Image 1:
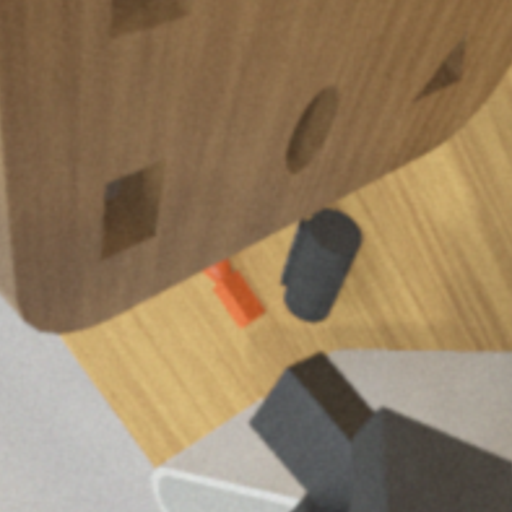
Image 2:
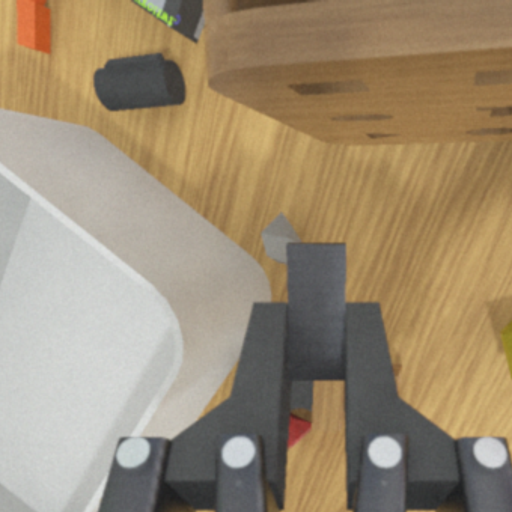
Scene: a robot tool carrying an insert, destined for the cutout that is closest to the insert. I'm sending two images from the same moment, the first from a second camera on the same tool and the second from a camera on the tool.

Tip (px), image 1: [284, 387]
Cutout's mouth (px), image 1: [132, 212]
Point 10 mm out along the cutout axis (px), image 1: [193, 280]
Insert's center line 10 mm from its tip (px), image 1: [341, 453]
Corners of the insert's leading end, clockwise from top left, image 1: [286, 366], [322, 349], [282, 405], [247, 423]
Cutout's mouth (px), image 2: [329, 88]
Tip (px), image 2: [316, 243]
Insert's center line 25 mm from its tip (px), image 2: [317, 371]
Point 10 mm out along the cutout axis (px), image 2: [329, 155]
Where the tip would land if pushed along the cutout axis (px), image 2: [315, 90]
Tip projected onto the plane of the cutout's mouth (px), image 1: [139, 225]

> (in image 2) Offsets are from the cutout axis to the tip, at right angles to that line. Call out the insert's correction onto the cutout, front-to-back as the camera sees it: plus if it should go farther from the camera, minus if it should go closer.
-1.8 mm

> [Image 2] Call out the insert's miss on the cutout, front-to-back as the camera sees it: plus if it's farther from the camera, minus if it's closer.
+1.8 mm

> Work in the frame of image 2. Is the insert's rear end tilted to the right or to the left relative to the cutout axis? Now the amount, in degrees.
0°

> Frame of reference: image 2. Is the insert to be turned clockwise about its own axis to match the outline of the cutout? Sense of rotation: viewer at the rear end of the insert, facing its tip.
No

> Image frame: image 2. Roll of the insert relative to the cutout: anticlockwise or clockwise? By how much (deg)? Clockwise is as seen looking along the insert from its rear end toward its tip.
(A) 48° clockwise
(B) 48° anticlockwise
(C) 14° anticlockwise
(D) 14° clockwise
D

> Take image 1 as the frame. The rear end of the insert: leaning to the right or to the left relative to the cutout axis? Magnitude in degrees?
Left, 1°
